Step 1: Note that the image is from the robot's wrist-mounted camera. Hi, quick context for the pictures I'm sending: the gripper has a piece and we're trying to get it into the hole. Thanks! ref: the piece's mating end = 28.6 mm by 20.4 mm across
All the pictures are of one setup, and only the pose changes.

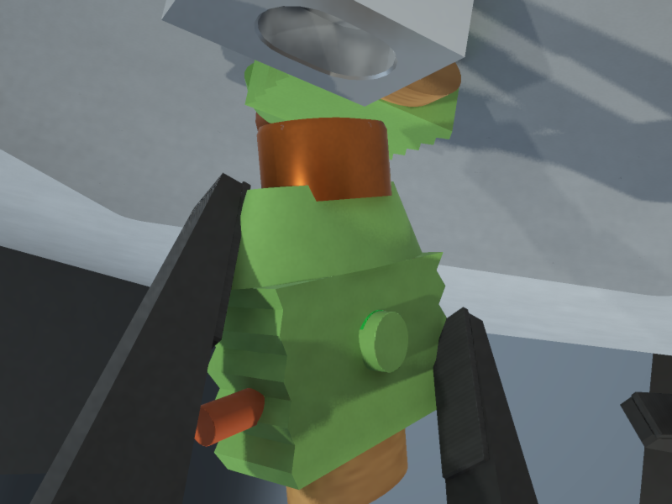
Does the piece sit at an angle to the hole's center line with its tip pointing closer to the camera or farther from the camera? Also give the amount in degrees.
Closer, 14°

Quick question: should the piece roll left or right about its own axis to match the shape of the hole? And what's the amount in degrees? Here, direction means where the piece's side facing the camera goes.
Left, 21°

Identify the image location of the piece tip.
[322, 125]

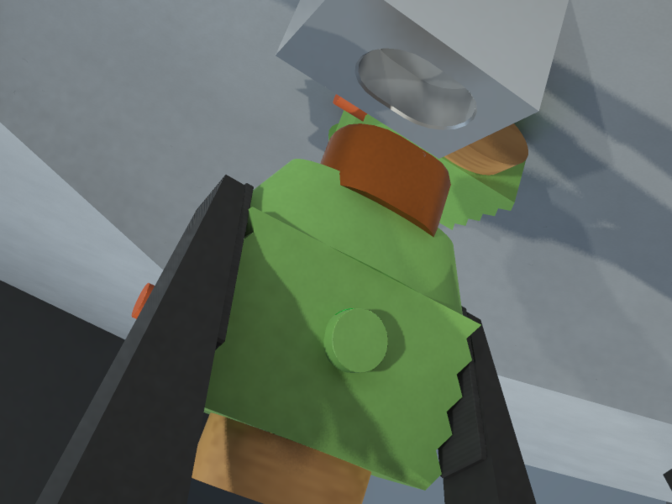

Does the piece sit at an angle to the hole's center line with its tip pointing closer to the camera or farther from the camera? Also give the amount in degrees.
Closer, 1°

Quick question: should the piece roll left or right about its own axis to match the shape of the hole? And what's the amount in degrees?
0°

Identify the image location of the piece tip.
[391, 159]

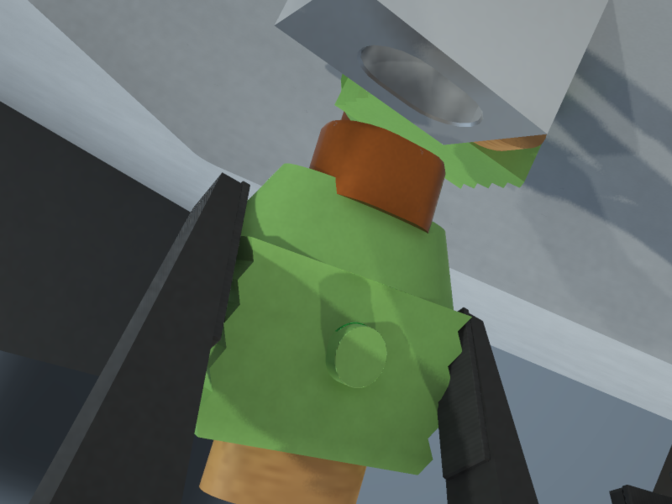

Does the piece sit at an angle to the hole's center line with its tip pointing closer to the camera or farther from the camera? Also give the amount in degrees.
0°

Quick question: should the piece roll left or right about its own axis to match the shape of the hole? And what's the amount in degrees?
Left, 5°

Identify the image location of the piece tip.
[385, 147]

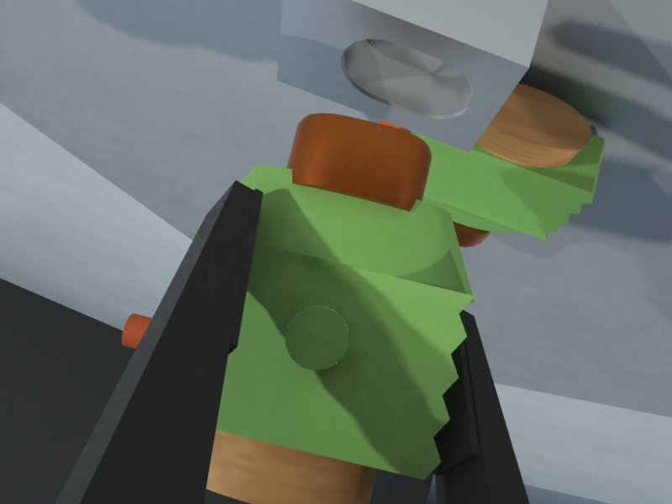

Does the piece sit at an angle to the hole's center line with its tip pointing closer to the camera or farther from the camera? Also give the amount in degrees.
Closer, 11°

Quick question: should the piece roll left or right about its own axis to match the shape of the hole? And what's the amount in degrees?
Right, 3°

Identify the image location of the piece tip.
[365, 137]

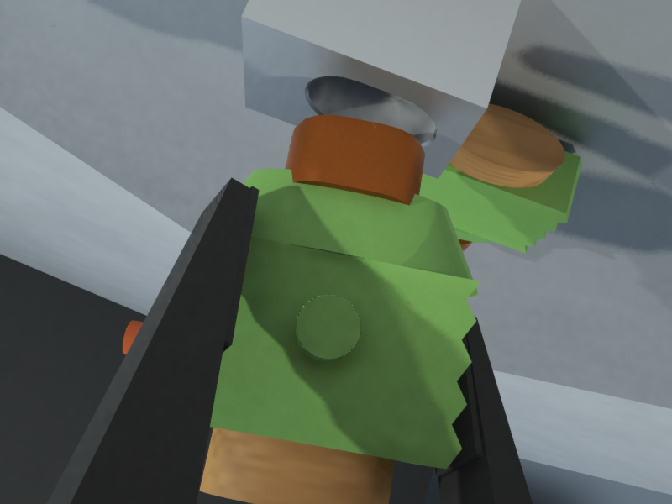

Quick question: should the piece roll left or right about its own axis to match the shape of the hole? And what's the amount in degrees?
Right, 2°

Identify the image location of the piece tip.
[359, 141]

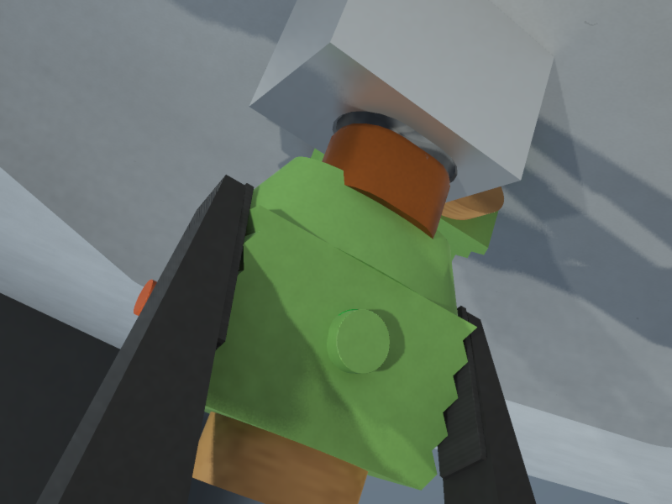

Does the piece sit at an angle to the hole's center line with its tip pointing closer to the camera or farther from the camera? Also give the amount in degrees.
0°

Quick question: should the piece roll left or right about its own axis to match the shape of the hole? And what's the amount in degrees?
0°

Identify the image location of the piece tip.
[392, 159]

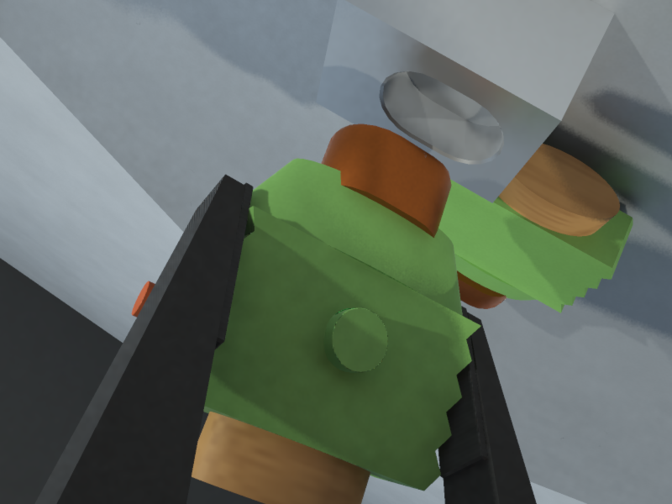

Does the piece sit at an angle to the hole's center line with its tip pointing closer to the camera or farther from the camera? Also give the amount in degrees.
Closer, 4°

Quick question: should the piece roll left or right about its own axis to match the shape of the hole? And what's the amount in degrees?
Left, 22°

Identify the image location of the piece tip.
[392, 159]

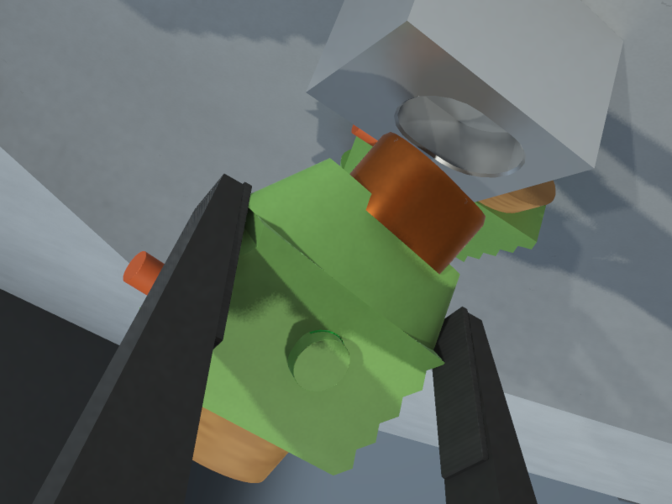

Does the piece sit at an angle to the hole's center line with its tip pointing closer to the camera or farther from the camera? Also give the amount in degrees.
Closer, 21°

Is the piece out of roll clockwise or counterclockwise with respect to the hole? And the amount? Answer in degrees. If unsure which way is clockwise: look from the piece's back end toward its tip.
Clockwise, 8°

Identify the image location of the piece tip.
[437, 176]
